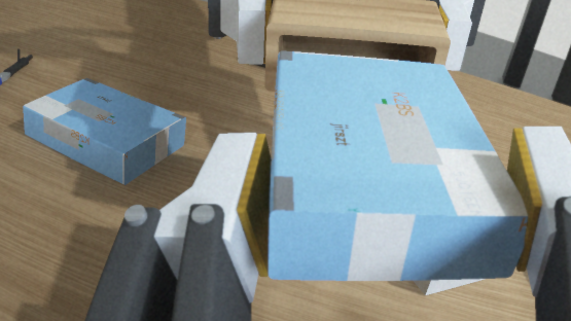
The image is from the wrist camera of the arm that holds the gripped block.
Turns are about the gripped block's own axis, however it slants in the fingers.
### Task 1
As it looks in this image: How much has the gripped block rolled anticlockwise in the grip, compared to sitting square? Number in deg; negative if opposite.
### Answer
-11

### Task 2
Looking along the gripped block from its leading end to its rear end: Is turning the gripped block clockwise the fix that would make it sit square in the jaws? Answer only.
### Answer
Yes

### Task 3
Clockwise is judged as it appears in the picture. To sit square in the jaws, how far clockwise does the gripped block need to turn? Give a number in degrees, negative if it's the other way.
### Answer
-11

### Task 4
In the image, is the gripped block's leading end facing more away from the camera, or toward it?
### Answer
Away
